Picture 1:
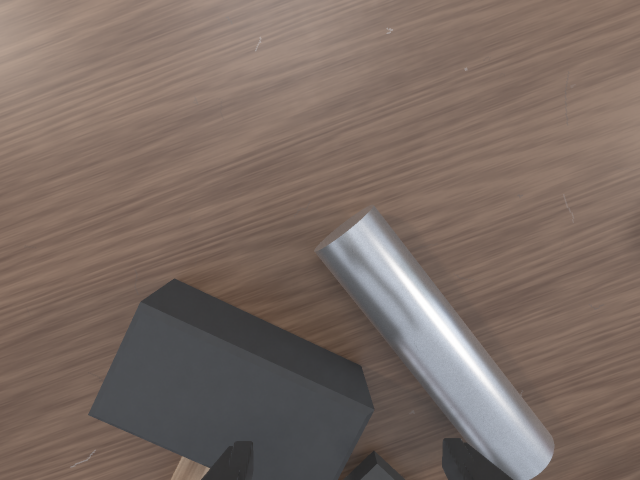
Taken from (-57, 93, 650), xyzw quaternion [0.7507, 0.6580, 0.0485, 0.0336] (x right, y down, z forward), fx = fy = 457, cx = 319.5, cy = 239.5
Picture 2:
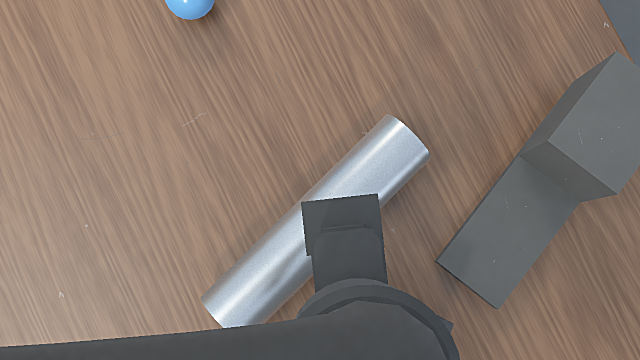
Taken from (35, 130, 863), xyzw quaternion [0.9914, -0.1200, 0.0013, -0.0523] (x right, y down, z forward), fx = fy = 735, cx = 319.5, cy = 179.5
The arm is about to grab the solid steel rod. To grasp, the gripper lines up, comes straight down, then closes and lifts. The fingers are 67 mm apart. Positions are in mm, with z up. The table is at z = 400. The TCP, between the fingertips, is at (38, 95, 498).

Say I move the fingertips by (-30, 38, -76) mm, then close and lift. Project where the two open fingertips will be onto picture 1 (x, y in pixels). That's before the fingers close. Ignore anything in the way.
(335, 303) and (464, 302)

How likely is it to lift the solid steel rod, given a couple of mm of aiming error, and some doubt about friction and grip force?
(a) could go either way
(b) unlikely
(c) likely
b
